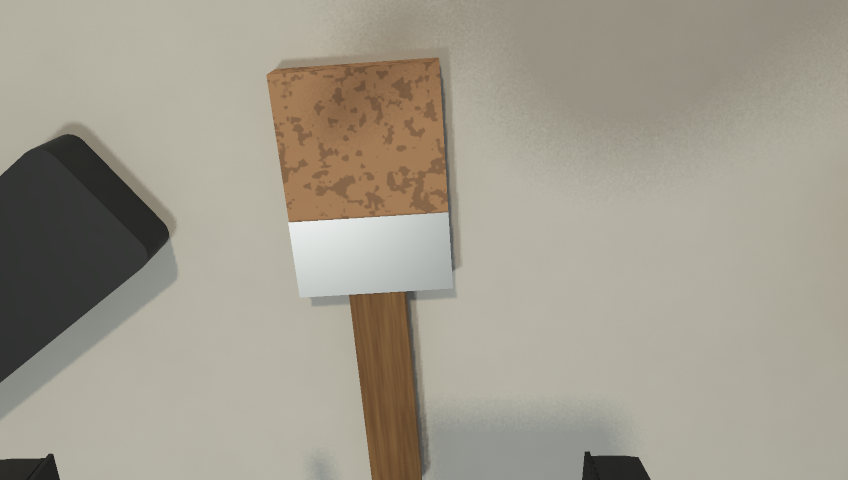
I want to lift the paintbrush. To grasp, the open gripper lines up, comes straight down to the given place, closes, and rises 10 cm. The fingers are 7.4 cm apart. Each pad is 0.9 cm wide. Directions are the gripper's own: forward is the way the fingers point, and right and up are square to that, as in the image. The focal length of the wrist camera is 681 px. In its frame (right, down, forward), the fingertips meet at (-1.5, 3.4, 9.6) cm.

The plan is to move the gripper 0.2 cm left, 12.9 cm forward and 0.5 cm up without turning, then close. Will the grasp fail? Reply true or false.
false

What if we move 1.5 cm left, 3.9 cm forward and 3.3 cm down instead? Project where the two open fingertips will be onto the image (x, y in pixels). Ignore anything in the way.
(113, 474) and (459, 472)

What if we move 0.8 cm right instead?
(117, 477) and (640, 475)
